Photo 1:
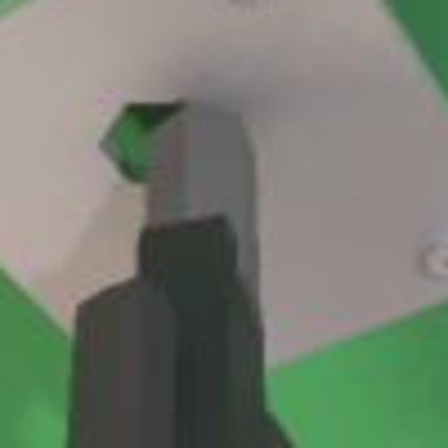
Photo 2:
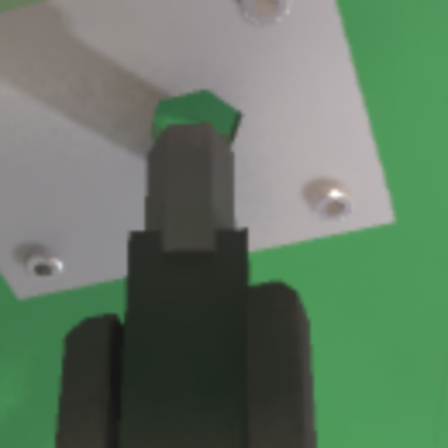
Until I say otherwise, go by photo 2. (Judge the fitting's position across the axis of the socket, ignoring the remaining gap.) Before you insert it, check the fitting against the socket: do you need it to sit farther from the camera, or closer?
Closer
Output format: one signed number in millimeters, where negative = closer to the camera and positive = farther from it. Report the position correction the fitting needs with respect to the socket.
-3.1
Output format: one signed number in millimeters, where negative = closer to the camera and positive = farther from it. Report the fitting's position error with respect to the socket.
3.1
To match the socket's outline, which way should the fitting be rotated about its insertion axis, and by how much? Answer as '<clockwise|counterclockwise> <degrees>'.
counterclockwise 16
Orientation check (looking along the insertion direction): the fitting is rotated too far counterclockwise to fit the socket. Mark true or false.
False
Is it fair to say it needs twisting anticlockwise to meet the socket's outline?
Yes
